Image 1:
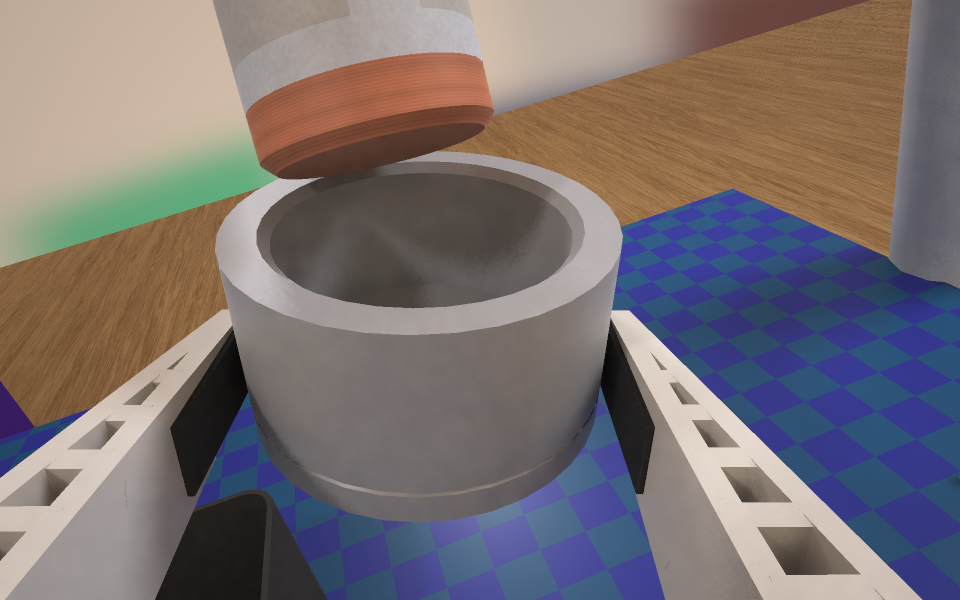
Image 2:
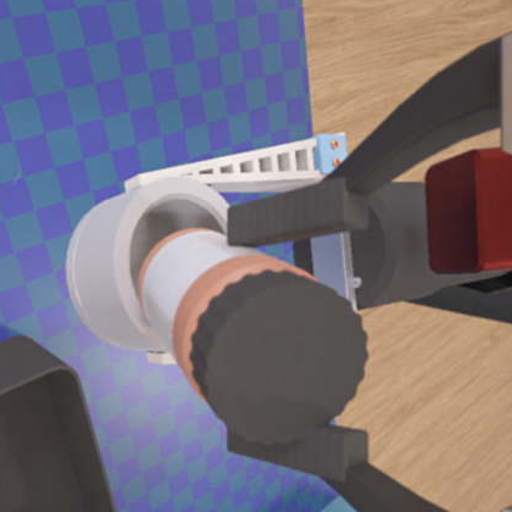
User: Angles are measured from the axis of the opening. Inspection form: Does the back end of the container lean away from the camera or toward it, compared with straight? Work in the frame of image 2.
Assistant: The back end leans 26° toward the camera.

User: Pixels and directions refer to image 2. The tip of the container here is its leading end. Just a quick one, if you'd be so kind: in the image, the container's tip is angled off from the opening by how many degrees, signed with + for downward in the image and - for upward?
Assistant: -14°

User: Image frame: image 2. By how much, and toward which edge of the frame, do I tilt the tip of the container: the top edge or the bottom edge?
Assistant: 14° toward the bottom edge

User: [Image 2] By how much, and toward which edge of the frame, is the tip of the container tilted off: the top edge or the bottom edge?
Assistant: 14° toward the top edge

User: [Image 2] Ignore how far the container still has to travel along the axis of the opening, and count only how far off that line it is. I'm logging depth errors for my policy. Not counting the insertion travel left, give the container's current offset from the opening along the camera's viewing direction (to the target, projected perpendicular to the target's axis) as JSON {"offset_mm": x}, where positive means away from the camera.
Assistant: {"offset_mm": -6.6}

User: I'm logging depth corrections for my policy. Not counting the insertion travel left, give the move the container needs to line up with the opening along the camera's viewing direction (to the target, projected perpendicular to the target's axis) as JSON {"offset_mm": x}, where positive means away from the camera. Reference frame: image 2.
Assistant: {"offset_mm": 6.6}

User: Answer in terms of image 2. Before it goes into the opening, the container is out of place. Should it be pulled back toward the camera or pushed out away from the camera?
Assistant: Pushed out

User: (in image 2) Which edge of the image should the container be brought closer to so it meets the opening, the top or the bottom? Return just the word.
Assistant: top
